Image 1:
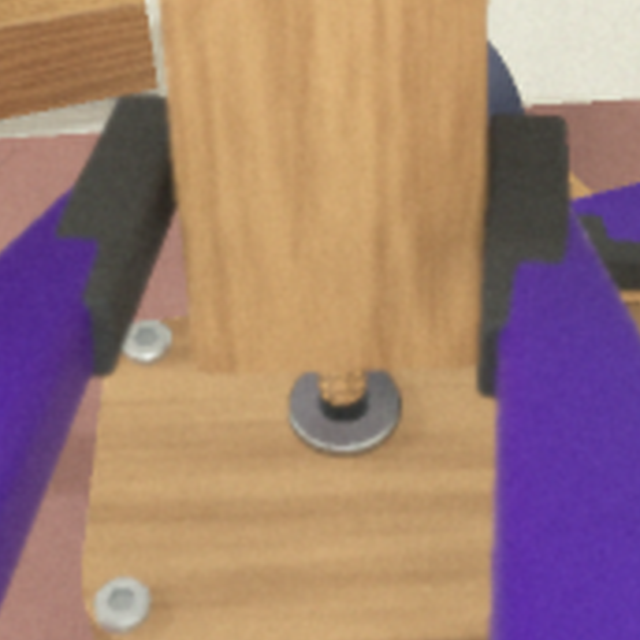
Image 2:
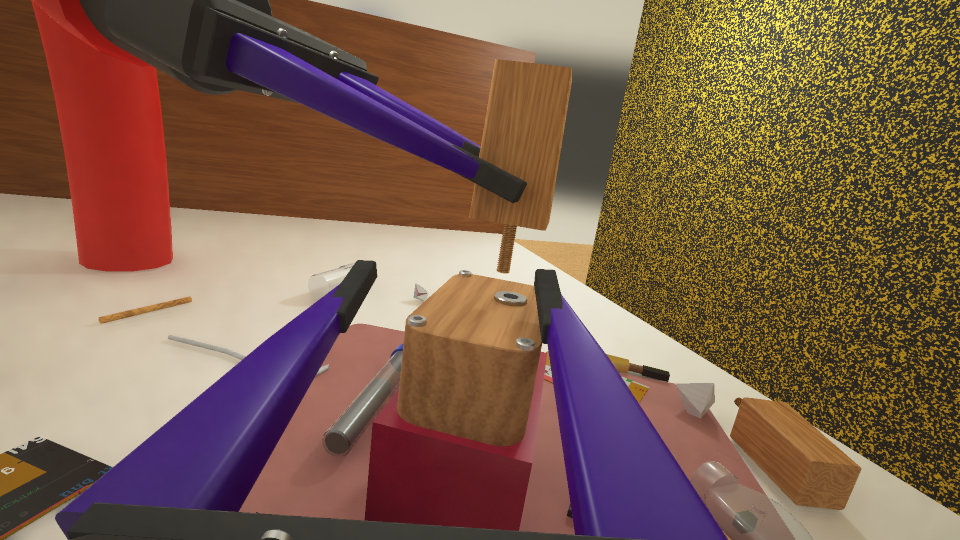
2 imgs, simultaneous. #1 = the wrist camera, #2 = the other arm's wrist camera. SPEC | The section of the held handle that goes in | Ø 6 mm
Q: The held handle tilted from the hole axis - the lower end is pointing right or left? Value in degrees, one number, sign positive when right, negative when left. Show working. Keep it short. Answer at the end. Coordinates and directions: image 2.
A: Lower end at x=502, y=271
50 mm back along its center line: x=522, y=153
If it were straight, that would be at x=521, y=153
The difference has a component of 0.8 px right
At about 2.48 px/mm, that's 0.8 / 2.48 = 0.3 mm
Its rear end leans asin(0.3 / 50) = 0° that way
Final answer: 0

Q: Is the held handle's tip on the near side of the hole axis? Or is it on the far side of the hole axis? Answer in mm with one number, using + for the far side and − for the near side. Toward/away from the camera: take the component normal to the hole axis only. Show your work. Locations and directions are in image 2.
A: Image 2: lower end at x=502, y=271, hole at x=510, y=296
Image 1: lower end at x=342, y=385, hole at x=344, y=400
Let g be the gap along the axis, d the offset away from image 2's camera, and s the offset to the right in image 2
s ≈ -5.2 mm
In image 2 it looks 9.9 mm out along the axis: 0.95 g + 0.3 d = 9.9
In image 1 it looks -0.2 mm across the axis (right is positive): -1.0 d - 0.08 s = -0.2
Solving: g = 10.2 mm, d = 0.6 mm
Final answer: 0.6

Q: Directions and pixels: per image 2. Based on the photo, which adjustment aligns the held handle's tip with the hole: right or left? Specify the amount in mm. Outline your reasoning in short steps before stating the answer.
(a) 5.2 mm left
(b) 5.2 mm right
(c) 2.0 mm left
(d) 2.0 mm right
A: Lower end at x=502, y=271, hole at x=510, y=296
Gap along the axis ≈ 10.3 mm
Pushed straight in, it lands at x=499, y=293
Its miss has a component of 11.8 px left
Scale that way ≈ 2.28 px/mm
Offset = 11.8 / 2.28 = 5.2 mm
Final answer: b
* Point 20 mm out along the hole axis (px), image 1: x=340, y=300
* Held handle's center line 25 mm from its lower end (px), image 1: x=337, y=248
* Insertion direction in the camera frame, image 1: [-0.01, 0.71, 0.70]
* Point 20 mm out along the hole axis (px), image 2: x=518, y=252
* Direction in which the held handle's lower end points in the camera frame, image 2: [-0.14, 0.96, 0.26]
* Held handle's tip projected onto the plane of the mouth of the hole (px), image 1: x=344, y=434
